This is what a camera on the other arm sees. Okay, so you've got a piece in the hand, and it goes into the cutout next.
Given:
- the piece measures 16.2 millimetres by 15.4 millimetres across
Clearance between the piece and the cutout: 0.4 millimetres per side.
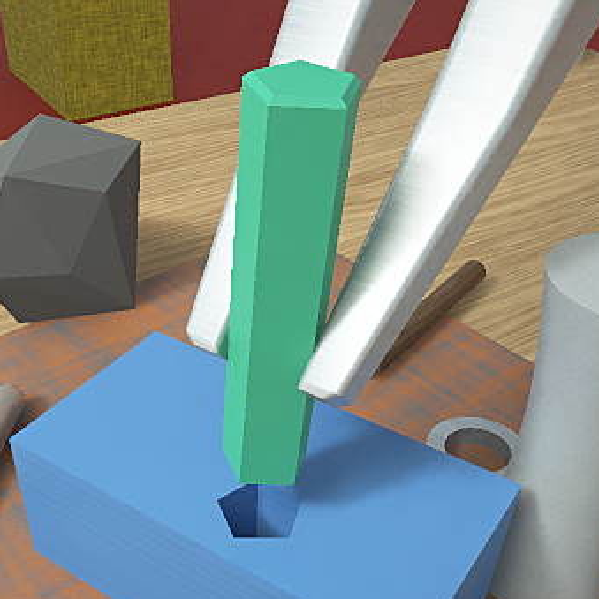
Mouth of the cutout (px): (260,509)
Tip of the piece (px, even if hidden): (264,461)
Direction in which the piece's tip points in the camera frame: [-0.04, 0.74, 0.67]
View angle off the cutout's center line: 43.2°
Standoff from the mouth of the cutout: 12.2 mm
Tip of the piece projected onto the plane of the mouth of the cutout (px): (263,505)

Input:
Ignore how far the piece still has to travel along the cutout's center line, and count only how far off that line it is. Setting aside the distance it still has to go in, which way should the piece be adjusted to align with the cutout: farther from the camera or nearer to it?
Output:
Nearer

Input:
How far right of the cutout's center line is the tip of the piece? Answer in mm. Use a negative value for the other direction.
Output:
0.6

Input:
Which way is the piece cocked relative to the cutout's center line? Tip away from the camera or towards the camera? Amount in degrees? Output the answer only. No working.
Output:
1.7° away

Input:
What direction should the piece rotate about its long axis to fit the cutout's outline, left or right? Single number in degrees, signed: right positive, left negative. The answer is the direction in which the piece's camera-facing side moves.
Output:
0.3
